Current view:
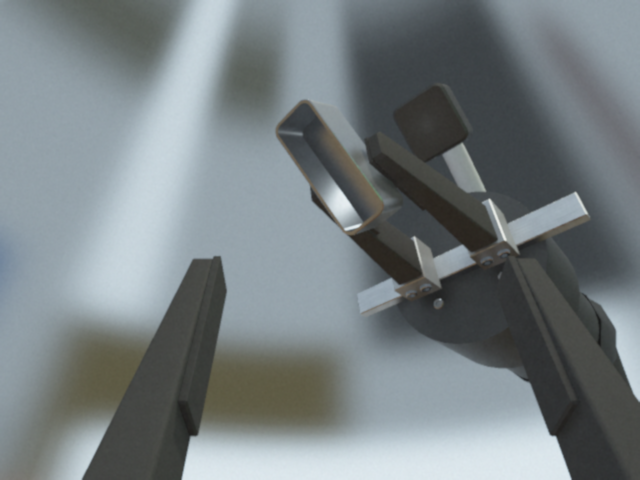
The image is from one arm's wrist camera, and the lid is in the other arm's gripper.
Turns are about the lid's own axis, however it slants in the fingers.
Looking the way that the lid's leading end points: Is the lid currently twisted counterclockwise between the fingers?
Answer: no
